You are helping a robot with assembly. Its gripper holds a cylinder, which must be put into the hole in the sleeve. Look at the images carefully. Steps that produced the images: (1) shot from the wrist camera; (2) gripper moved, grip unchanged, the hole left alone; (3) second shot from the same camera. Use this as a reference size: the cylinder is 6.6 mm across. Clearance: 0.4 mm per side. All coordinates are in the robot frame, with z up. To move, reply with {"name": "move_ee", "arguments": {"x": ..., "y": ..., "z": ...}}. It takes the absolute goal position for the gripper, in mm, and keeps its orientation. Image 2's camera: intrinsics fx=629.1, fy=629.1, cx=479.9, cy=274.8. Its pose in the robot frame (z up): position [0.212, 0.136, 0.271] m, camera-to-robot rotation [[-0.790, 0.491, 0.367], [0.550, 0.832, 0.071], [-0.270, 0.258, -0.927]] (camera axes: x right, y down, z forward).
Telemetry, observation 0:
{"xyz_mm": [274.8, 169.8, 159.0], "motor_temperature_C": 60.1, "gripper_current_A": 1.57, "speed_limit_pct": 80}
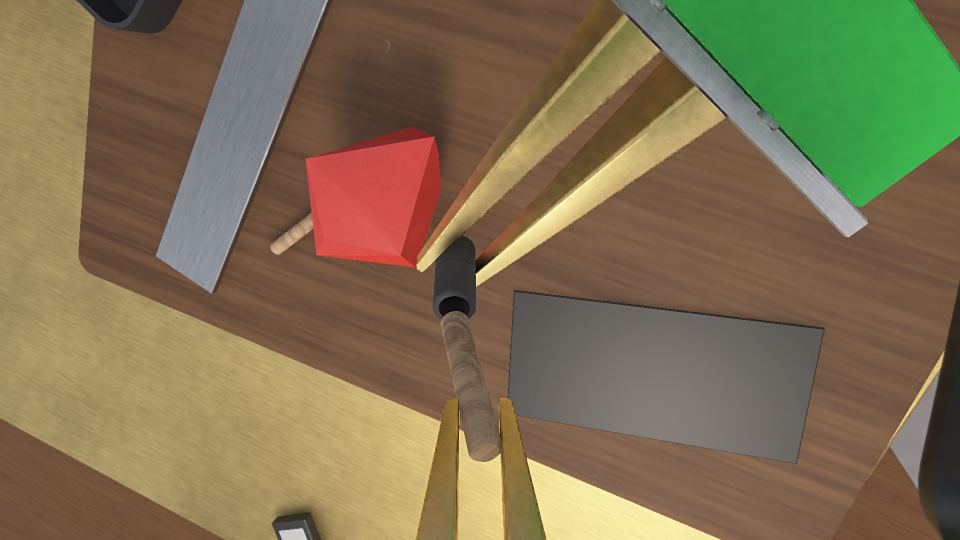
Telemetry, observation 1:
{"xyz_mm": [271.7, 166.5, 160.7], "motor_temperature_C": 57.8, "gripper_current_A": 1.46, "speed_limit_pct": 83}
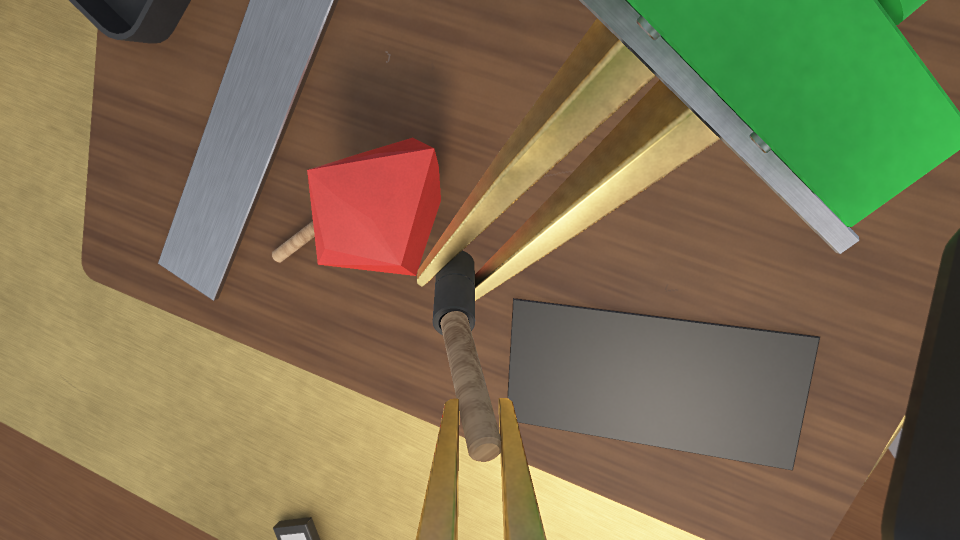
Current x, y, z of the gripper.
[271.7, 166.5, 160.7]
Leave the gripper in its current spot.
{"name": "move_ee", "arguments": {"x": 271.7, "y": 166.5, "z": 160.7}}
